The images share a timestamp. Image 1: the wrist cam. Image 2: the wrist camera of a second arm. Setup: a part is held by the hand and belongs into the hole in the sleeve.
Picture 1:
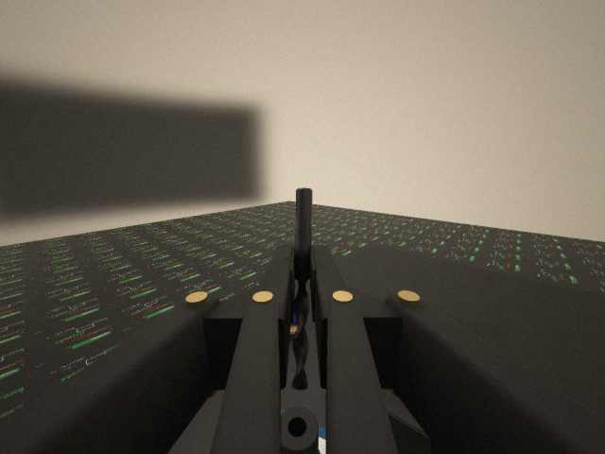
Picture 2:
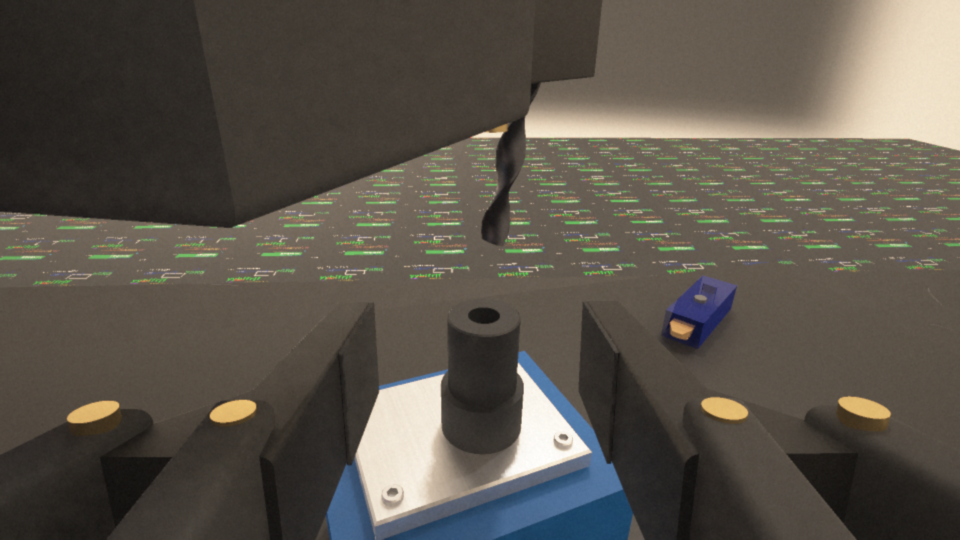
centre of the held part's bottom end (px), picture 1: [299, 387]
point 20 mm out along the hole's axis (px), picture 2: [485, 240]
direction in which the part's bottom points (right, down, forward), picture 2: [-0.19, 0.94, 0.28]

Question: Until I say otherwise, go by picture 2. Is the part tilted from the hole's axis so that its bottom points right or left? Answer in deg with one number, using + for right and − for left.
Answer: -10
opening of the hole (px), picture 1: [297, 426]

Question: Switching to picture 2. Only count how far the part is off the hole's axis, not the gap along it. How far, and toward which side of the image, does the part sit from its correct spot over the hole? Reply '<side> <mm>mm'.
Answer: right 1mm

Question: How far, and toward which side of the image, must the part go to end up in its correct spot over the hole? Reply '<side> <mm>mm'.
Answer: left 1mm
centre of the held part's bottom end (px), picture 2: [492, 241]
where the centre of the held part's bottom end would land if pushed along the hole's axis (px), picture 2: [489, 315]
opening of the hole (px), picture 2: [484, 315]
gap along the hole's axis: 20 mm
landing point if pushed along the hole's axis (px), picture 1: [299, 424]
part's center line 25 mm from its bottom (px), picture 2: [515, 132]
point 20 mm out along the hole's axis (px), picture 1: [296, 389]

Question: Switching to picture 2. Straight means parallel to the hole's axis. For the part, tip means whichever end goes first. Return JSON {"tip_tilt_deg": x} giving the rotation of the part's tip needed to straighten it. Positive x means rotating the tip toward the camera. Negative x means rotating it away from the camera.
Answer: {"tip_tilt_deg": -9}

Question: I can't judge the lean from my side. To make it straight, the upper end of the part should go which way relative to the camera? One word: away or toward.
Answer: toward

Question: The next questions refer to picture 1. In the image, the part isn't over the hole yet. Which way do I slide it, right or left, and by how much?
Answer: Left, 1 mm

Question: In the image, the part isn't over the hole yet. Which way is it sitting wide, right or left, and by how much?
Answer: Right, 1 mm
